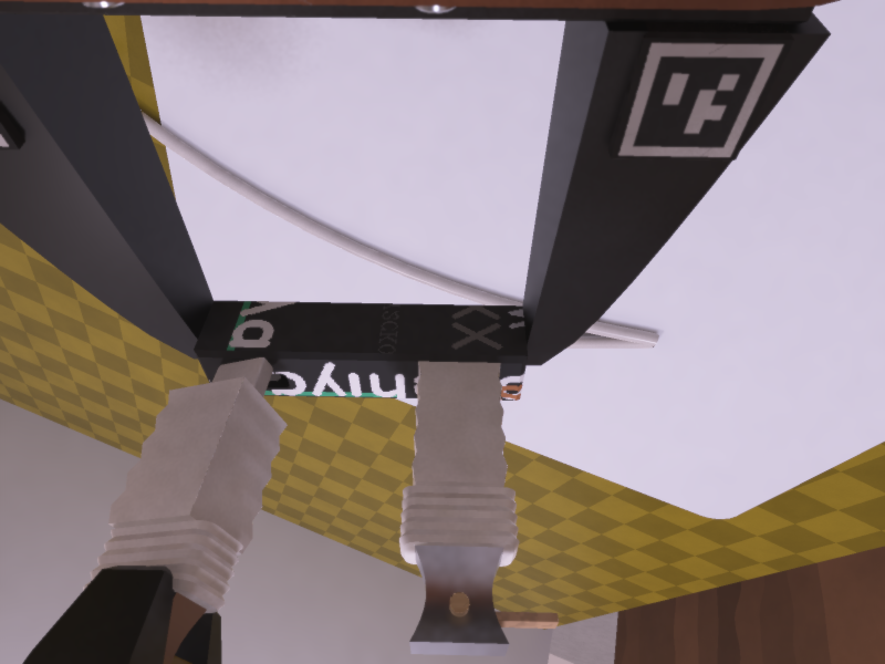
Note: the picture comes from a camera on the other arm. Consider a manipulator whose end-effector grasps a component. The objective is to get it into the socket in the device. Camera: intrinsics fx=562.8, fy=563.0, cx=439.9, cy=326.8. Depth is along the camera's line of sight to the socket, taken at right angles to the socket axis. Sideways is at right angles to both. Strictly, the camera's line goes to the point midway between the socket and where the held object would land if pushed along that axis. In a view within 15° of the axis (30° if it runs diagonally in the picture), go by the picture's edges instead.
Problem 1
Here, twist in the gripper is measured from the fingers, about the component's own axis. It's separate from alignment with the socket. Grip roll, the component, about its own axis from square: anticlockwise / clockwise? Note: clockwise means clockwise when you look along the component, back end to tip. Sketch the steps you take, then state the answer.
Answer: Across its tip, its midline runs from (241, 361) to (251, 372)
Square in the fingers, that would run from (244, 360) to (248, 372)
So it's rolled about 19° anticlockwise
Answer: Anticlockwise
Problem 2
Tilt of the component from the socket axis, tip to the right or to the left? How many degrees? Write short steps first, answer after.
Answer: Tip at (246, 366)
30 mm back along its center line: (196, 490)
If it were straight, that would be at (205, 493)
The difference has a component of 9.0 px to the left
At about 5.71 px/mm, that's 9.0 / 5.71 = 1.6 mm
Its back end leans asin(1.6 / 30) = 3° that way, so its tip points to the right
Answer: Right, 3 degrees
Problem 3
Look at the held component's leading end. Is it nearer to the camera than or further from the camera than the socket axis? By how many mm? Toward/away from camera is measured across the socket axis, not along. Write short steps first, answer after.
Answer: Tip at (246, 366), socket at (259, 381)
Gap along the axis ≈ 0.4 mm
Pushed straight in, it lands at (247, 365)
Its miss has a component of 12.2 px nearer to the camera
Scale that way ≈ 2.6 px/mm
Offset = 12.2 / 2.6 = 4.7 mm
Answer: Nearer, 4.7 mm
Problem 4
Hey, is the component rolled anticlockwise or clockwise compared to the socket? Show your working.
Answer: Across its tip, its midline runs from (241, 361) to (251, 372)
Matched to the socket, that would run from (244, 360) to (248, 372)
So it's rolled about 19° anticlockwise
Answer: Anticlockwise
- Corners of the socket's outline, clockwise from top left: (227, 373), (285, 374), (289, 388), (233, 387)
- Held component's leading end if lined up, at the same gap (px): (258, 382)
